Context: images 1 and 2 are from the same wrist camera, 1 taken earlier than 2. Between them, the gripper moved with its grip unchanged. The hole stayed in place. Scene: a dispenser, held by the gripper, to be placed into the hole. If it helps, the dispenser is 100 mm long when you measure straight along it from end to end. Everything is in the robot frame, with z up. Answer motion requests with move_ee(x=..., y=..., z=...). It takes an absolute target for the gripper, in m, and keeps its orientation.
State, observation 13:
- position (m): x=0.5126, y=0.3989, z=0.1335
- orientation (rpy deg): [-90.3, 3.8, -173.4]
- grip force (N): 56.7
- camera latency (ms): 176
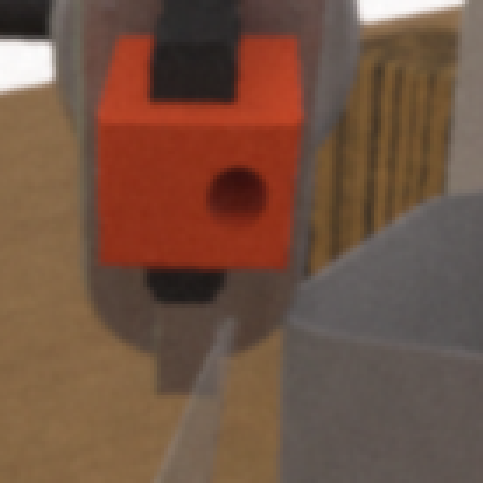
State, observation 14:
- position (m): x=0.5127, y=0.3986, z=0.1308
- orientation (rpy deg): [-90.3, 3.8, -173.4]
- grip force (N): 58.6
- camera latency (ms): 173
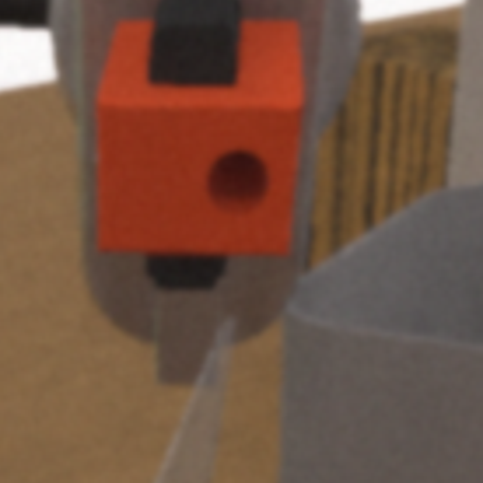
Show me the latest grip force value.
58.6 N
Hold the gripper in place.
move_ee(x=0.5127, y=0.3986, z=0.1308)
